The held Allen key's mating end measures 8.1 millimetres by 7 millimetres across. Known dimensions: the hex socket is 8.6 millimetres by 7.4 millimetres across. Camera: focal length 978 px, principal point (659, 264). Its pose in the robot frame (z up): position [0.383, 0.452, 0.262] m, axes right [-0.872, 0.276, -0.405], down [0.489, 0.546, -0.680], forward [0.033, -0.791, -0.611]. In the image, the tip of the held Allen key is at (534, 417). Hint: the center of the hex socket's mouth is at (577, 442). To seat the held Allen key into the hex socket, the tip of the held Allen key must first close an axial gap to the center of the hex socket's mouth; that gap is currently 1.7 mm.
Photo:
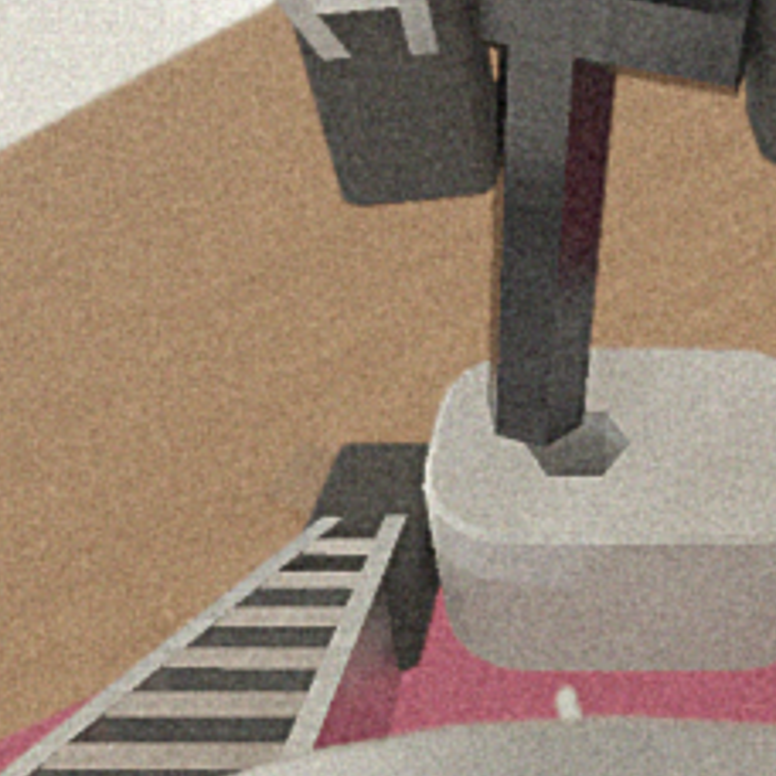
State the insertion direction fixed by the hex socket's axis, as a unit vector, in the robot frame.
[0.43, 0.00, -0.90]

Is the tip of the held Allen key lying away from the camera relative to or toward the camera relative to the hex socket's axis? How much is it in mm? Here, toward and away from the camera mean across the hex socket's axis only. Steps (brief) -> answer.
Tip at (534, 417), hex socket at (577, 442)
Gap along the axis ≈ 1.7 mm
Pushed straight in, it lands at (535, 433)
Its miss has a component of 12.8 px away from the camera
Scale that way ≈ 8.74 px/mm
Offset = 12.8 / 8.74 = 1.5 mm
Answer: 1.5 mm away

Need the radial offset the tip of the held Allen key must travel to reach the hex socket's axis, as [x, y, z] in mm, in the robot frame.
[-2.7, 1.9, -1.3]

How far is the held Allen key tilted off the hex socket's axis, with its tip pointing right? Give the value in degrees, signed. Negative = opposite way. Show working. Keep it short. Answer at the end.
Tip at (534, 417)
30 mm back along its center line: (556, 62)
If it were straight, that would be at (507, 67)
The difference has a component of 49.8 px right
At about 15.83 px/mm, that's 49.8 / 15.83 = 3.1 mm
Its tail end leans asin(3.1 / 30) = 6° that way, so its tip points left
Answer: -6

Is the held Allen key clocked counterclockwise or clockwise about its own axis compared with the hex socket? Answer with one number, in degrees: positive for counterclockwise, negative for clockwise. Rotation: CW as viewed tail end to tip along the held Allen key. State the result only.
-13

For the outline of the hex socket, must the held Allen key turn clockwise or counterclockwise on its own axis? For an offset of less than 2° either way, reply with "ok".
counterclockwise

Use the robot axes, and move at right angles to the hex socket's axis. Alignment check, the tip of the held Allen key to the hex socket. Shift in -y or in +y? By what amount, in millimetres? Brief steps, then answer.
Move right ≈ 3.3 mm, along [-0.89, 0.15, -0.43]
Move away from the camera ≈ -1.5 mm, along [-0.13, -0.99, -0.06]
y: 3.3 × 0.15 + -1.5 × -0.99 = 2.0 mm
Answer: 2.0 mm +y

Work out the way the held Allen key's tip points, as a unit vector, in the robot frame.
[0.53, 0.01, -0.85]
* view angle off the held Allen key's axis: 49°
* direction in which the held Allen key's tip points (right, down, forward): [-0.11, 0.84, 0.53]
